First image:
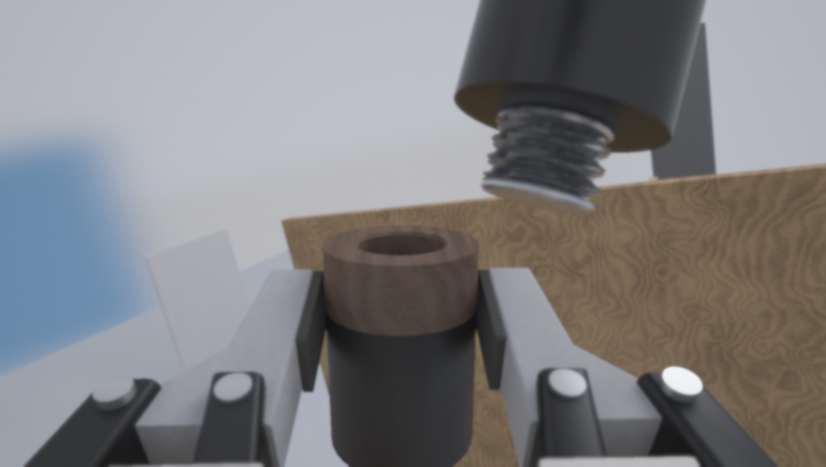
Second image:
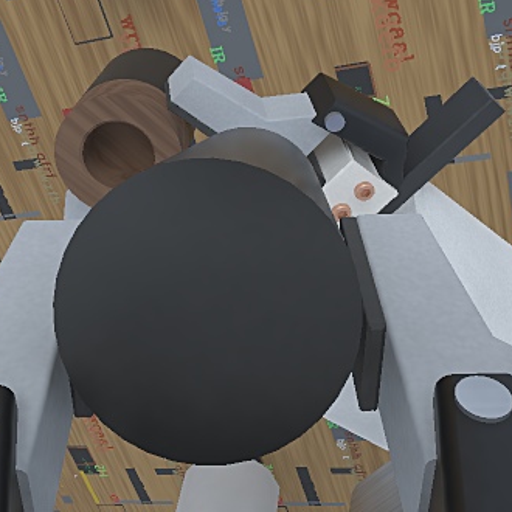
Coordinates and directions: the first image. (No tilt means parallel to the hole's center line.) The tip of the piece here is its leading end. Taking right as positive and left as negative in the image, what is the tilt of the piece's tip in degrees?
-13°
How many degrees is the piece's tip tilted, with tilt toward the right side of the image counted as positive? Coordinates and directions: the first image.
-13°
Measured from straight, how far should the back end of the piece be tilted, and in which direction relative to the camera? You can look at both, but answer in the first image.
14°, toward the camera
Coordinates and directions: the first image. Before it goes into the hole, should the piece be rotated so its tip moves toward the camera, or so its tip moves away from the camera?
It should be rotated so its tip moves away from the camera.
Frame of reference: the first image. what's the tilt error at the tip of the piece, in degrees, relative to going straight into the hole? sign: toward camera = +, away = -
+14°
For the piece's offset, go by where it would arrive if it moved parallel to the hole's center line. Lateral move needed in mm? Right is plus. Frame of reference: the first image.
-20.8 mm
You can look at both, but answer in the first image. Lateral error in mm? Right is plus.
20.8 mm
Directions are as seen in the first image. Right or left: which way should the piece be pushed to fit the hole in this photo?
It should be pushed to the left.
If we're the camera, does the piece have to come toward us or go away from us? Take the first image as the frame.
away from us
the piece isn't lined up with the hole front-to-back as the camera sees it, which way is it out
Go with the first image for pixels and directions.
forward, toward the camera
